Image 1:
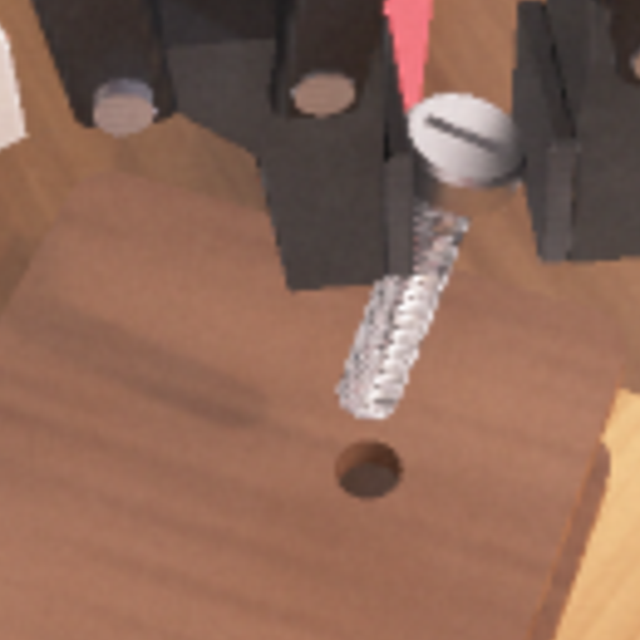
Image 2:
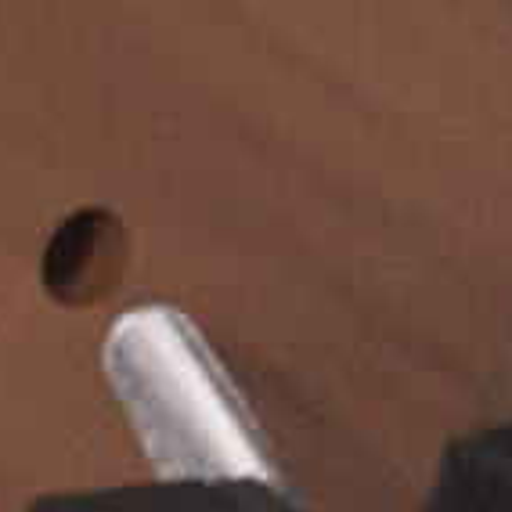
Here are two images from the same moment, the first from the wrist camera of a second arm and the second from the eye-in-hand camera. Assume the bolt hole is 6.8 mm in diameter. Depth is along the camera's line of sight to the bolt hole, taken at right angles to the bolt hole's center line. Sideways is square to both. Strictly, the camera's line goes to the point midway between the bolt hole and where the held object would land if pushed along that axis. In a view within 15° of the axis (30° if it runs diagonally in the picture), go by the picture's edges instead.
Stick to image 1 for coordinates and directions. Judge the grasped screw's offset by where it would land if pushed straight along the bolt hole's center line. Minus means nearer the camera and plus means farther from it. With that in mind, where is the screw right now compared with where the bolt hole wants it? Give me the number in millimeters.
+2.7 mm
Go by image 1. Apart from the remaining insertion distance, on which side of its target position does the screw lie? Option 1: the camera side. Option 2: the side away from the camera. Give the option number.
2
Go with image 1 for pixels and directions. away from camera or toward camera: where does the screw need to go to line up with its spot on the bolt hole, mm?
toward camera, 2.7 mm
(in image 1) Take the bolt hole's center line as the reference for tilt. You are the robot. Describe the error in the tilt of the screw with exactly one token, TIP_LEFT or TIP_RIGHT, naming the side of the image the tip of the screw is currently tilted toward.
TIP_LEFT
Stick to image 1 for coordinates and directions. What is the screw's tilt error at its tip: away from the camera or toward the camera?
The tip is off by 7° toward the camera.
